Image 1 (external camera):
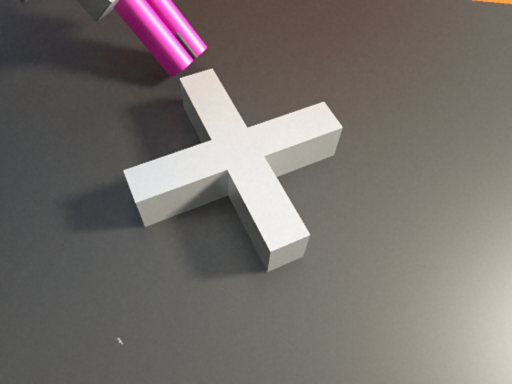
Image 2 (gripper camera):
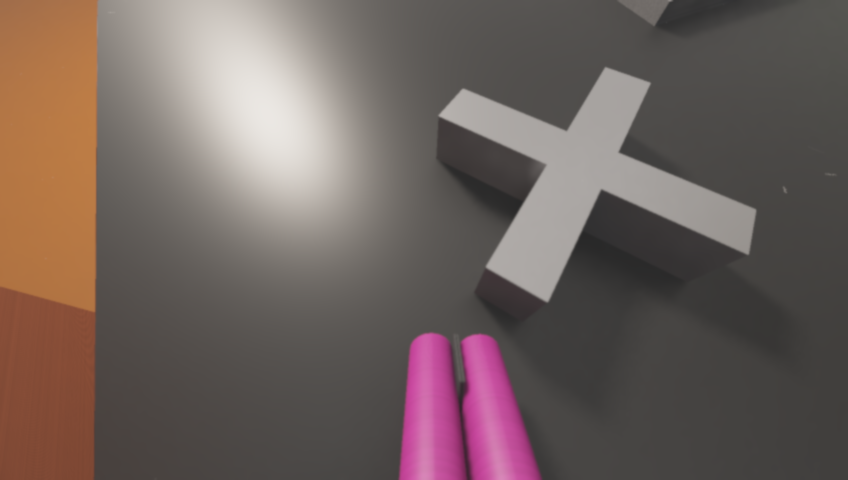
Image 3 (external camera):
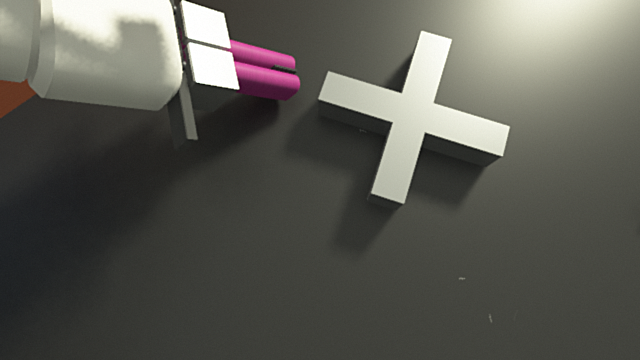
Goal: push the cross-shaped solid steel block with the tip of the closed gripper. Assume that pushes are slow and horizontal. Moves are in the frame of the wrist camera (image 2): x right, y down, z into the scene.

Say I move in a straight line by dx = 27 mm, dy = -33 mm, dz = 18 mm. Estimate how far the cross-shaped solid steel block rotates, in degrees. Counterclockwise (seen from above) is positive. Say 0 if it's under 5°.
0

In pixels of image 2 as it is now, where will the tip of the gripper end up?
[519, 256]

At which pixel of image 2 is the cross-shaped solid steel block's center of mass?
[568, 179]

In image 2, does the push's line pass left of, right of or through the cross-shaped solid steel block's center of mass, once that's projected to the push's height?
Through it
